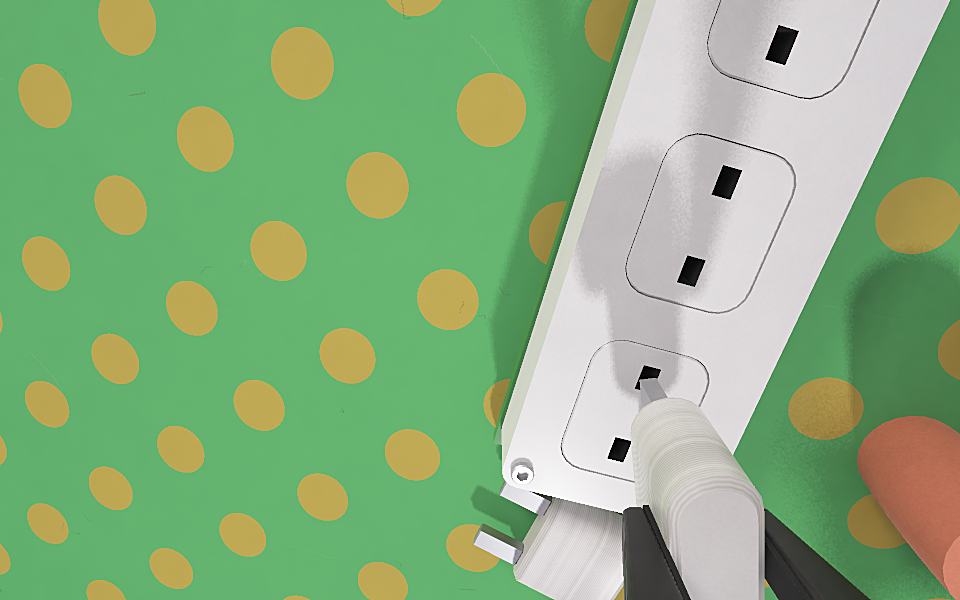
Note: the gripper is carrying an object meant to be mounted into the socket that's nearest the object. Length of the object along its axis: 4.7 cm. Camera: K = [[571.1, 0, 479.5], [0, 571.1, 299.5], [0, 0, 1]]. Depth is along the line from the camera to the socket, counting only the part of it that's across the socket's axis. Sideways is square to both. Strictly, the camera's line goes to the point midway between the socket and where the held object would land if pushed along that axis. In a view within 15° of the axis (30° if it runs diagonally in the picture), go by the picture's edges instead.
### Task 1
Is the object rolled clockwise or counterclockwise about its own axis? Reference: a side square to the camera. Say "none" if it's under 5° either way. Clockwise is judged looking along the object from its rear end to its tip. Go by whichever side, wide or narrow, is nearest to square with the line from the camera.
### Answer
Clockwise

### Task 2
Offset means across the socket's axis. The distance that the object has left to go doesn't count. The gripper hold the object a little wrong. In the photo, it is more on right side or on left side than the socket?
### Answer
Right side

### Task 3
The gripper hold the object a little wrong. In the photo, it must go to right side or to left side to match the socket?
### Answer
Left side

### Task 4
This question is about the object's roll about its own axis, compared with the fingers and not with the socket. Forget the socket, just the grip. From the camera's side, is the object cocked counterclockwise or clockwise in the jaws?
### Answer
counterclockwise

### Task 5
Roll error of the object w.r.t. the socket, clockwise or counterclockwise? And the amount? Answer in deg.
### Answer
Counterclockwise, 23.9°

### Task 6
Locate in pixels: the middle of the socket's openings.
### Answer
(633, 415)

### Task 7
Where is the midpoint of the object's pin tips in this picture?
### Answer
(650, 427)

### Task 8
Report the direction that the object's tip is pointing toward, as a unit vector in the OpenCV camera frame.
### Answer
[0.03, -0.32, 0.95]

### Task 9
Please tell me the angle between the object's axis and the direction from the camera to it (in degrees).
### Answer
34.0°

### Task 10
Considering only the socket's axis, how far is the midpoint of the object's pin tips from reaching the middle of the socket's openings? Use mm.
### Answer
7 mm

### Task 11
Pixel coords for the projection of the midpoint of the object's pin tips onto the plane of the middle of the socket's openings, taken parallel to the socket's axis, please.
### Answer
(644, 414)

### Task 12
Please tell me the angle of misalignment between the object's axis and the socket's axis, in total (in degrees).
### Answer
0.0°
